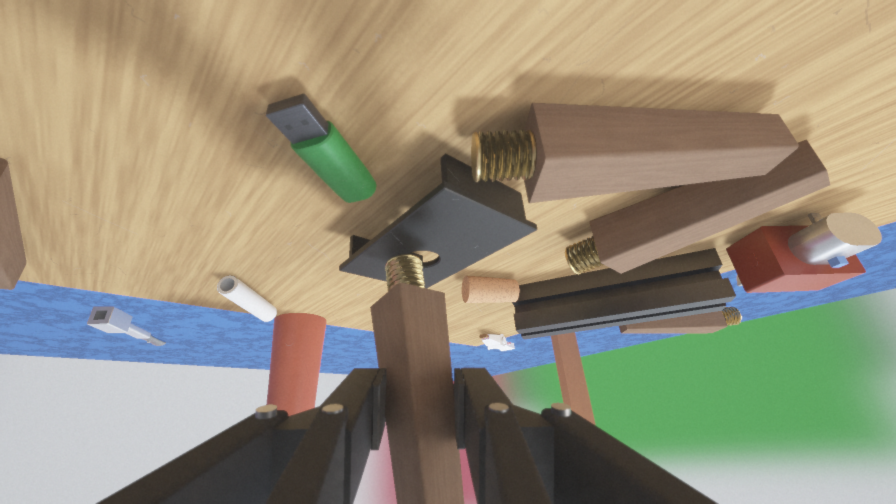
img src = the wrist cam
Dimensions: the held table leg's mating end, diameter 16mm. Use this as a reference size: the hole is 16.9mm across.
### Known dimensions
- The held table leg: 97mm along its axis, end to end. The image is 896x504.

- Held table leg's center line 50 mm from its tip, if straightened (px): (404, 384)
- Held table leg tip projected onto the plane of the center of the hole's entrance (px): (403, 258)
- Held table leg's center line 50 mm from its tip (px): (416, 379)
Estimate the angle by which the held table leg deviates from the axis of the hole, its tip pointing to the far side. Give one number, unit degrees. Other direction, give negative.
7
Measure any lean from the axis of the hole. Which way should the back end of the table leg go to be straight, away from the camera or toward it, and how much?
Away from the camera, 7 degrees.
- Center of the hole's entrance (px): (420, 260)
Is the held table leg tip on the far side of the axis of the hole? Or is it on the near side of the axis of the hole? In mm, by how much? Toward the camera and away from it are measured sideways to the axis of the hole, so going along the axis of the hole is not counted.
Near side, 2.4 mm
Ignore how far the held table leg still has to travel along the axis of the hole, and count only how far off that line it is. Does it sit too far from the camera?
No.
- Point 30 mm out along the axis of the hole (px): (423, 326)
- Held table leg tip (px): (403, 263)
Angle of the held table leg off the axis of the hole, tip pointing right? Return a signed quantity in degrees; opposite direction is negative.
-5
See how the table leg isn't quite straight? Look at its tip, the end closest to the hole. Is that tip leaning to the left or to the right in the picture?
Left
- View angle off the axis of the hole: 64°
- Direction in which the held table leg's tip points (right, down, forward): [-0.16, -0.82, 0.55]
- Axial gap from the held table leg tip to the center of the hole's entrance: 2.6 mm
